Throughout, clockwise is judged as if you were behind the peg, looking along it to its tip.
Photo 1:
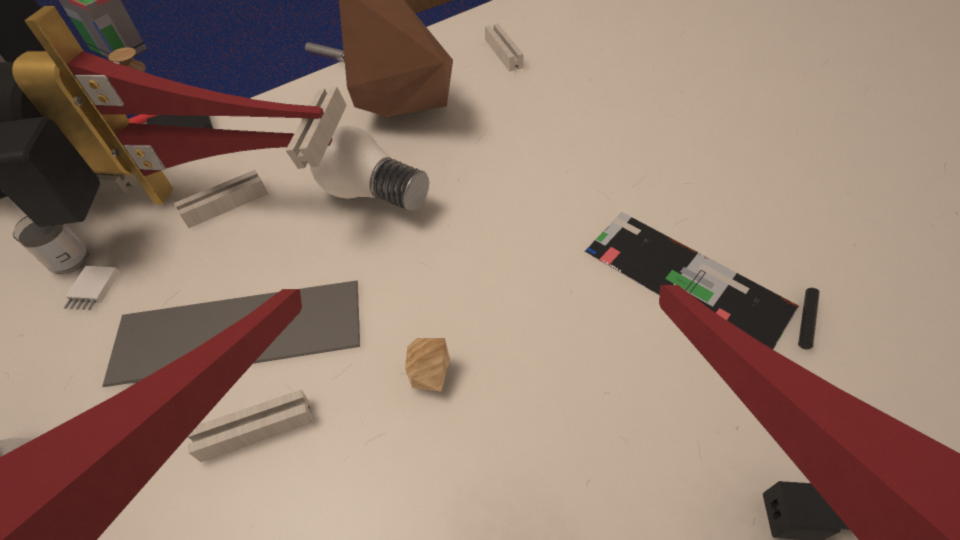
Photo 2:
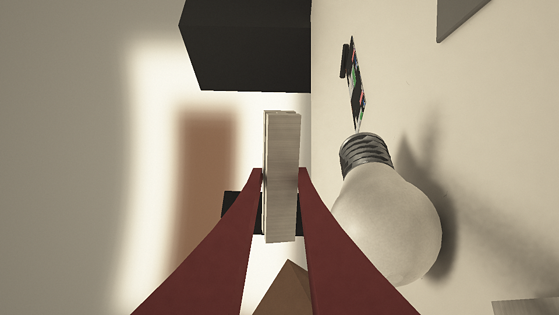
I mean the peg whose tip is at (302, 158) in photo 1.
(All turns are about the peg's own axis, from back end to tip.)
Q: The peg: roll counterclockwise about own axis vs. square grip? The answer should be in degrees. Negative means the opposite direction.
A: -11

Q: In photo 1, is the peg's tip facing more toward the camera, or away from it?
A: toward
